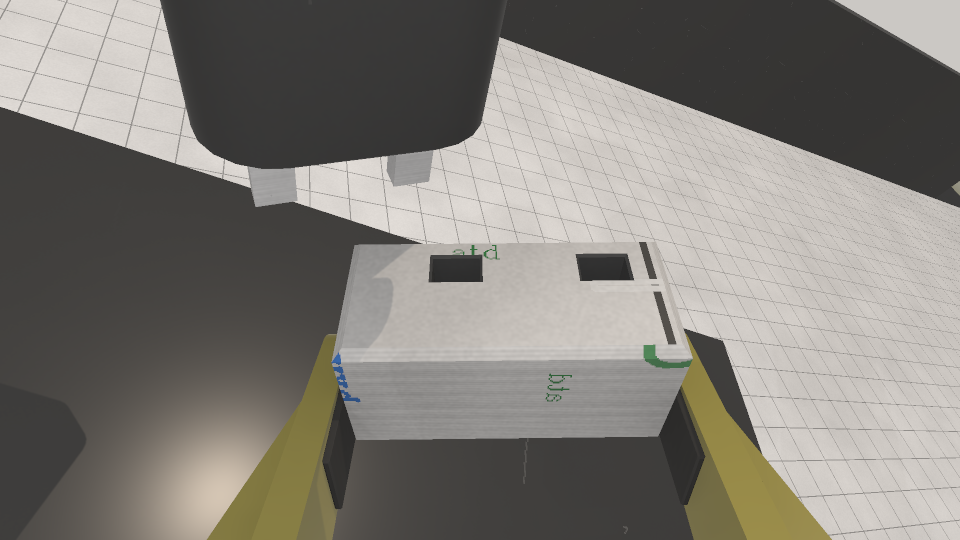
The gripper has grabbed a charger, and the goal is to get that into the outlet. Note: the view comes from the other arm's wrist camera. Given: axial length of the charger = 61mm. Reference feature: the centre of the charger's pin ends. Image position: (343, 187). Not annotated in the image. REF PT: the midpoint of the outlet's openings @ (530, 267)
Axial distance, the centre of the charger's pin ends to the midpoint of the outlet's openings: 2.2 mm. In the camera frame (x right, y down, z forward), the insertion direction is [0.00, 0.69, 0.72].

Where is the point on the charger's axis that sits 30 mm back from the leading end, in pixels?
(343, 11)

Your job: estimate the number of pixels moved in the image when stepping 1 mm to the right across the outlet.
6.7

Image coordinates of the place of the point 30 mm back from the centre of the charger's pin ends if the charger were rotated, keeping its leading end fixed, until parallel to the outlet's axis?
(304, 1)

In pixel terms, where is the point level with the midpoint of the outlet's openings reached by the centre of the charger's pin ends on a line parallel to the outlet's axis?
(346, 198)

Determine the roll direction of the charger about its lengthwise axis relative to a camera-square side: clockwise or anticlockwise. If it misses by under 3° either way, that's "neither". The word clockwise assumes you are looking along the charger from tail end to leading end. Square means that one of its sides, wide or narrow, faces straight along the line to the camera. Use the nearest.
anticlockwise

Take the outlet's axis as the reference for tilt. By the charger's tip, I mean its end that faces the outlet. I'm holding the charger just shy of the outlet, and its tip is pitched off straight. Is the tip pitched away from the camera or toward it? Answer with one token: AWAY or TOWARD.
AWAY

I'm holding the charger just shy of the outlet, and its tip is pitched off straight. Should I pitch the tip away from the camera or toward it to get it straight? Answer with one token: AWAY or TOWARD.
TOWARD

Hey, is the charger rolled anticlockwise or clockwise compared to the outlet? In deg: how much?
anticlockwise, 22°

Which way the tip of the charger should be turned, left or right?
It should be turned to the right.

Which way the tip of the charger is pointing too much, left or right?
It points too much to the left.

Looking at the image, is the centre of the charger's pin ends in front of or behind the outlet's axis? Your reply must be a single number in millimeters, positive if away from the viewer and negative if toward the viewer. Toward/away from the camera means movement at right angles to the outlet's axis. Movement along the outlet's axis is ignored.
19.4

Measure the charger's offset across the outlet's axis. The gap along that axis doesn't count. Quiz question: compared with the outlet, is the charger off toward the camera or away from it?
Away from it
